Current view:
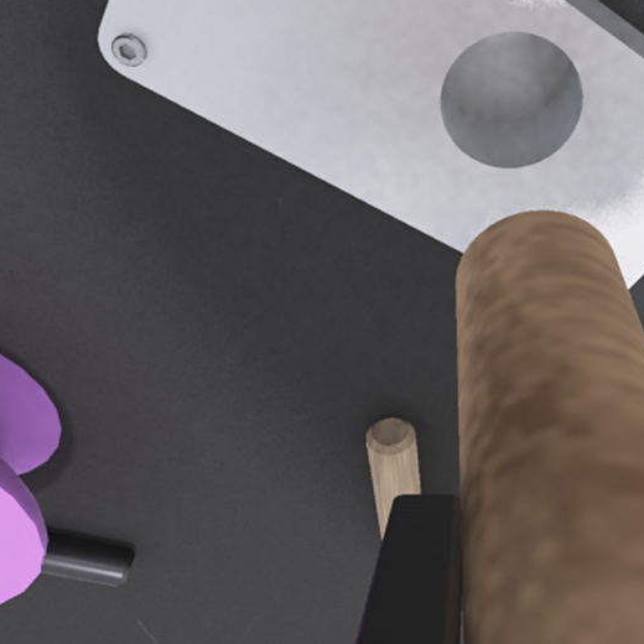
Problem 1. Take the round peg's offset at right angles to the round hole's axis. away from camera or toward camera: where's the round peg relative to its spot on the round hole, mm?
away from camera, 12 mm
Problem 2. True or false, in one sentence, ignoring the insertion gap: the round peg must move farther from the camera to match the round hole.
False, it must not move farther from the camera.
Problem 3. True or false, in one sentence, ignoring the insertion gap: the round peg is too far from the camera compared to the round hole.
True, it is too far from the camera.
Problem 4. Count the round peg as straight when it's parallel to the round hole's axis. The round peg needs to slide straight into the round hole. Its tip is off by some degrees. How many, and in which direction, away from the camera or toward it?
4 degrees, away from the camera.
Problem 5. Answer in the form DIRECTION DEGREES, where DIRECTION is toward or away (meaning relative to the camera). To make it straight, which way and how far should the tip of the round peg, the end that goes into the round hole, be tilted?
toward 4
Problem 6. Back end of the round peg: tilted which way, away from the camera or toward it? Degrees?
Toward the camera, 4°
